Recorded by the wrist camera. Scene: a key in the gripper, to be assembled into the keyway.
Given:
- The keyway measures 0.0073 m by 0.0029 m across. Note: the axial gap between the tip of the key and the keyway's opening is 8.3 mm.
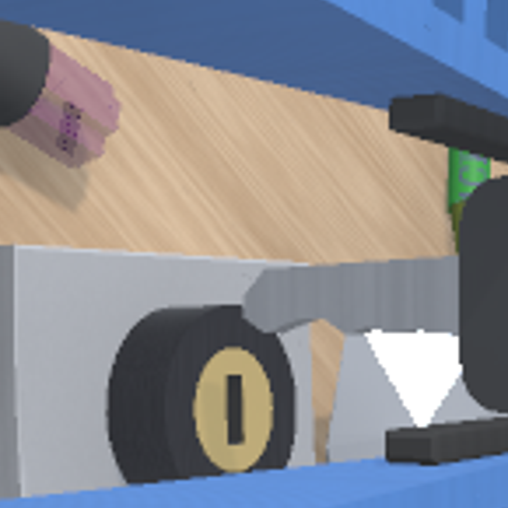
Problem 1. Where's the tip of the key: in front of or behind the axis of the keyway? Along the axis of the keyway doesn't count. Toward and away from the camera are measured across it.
in front
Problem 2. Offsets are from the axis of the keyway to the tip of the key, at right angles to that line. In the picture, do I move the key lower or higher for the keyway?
Move it lower in the picture.
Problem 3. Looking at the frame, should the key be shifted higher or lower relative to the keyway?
Lower
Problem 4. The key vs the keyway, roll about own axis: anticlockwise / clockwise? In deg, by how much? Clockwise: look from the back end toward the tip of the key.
clockwise, 1°
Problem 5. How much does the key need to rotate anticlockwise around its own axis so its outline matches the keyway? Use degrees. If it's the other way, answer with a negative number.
+1
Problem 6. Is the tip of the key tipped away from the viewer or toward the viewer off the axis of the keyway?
away
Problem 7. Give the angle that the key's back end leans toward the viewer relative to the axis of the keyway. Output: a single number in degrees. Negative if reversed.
+5
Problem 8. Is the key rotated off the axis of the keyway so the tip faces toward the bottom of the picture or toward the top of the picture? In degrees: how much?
0°
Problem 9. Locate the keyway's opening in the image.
(234, 409)
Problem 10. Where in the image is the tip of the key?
(252, 306)
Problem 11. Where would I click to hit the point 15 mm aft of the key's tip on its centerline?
(365, 301)
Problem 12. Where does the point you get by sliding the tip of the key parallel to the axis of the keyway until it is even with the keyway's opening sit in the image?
(192, 309)
